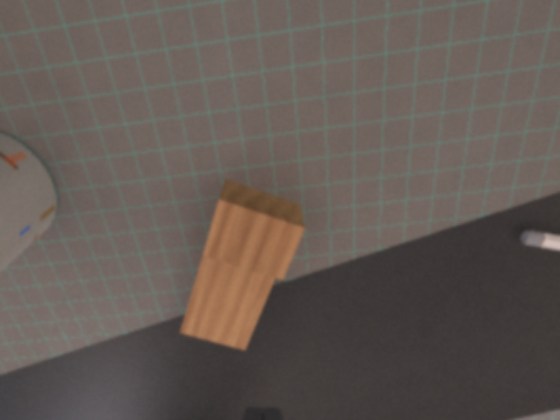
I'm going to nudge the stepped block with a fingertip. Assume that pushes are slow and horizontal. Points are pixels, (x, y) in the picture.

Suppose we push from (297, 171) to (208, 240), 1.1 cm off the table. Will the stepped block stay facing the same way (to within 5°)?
No
